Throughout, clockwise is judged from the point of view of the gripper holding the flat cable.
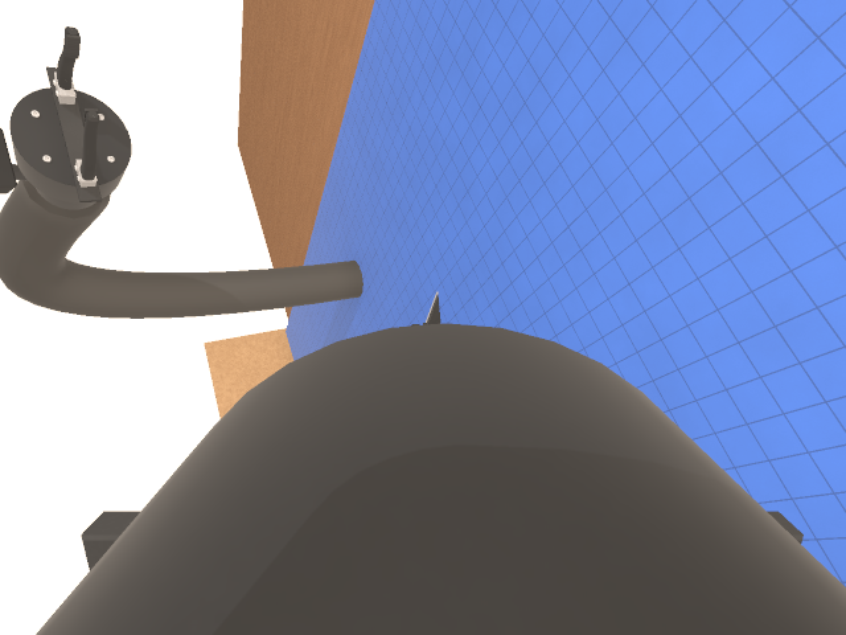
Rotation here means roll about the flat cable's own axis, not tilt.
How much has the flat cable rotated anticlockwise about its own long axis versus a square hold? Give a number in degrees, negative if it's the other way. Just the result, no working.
-19
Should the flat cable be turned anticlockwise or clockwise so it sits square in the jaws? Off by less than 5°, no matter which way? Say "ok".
Anticlockwise
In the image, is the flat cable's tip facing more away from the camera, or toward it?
Away
